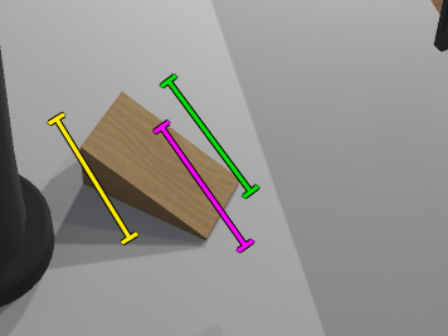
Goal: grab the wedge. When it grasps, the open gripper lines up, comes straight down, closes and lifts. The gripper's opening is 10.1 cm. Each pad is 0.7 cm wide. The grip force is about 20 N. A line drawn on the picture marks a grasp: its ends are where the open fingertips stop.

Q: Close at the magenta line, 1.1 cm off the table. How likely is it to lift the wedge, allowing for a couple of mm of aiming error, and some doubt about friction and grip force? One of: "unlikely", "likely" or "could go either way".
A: unlikely
